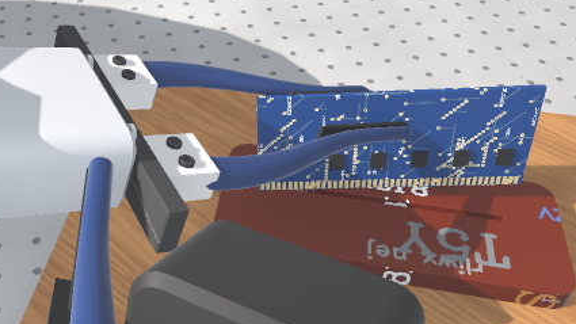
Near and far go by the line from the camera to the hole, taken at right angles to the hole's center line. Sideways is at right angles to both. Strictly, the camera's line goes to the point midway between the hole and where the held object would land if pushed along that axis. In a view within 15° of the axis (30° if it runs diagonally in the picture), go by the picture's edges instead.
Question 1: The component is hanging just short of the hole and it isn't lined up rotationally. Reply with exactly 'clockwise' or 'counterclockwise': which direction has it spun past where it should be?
counterclockwise
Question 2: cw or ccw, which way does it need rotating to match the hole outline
cw
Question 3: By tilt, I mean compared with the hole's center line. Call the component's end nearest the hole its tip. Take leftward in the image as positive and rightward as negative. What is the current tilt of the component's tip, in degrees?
-5°
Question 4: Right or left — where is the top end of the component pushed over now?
It is pushed over to the left.
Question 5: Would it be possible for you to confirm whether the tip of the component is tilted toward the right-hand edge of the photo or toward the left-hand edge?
It is tilted toward the right-hand edge.
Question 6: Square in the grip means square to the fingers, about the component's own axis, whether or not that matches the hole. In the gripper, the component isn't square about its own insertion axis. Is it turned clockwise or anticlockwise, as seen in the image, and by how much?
clockwise, 27°
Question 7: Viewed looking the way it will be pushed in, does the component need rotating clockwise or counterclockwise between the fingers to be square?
counterclockwise
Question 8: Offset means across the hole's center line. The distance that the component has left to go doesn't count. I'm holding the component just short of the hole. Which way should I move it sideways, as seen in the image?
Left.
